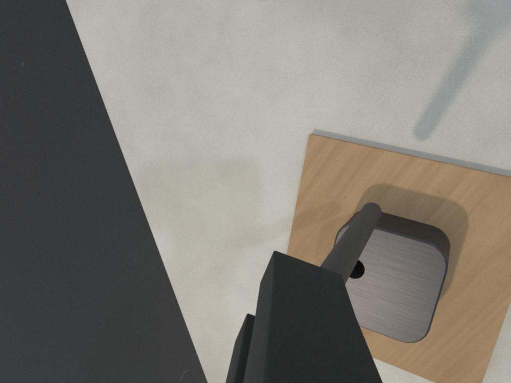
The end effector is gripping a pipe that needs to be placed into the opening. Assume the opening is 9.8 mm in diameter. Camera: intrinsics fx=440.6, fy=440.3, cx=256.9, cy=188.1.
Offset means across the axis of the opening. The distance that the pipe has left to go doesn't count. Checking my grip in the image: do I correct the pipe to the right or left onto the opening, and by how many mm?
Left, 10.1 mm
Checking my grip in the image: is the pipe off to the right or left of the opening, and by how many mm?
Right, 10.1 mm
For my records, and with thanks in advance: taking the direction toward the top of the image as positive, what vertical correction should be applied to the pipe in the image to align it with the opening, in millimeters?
-32.4 mm
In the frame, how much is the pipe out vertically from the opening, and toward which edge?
32.4 mm, toward the top edge
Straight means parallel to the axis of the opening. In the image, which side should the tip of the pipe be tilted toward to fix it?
Right
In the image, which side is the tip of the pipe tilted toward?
Left
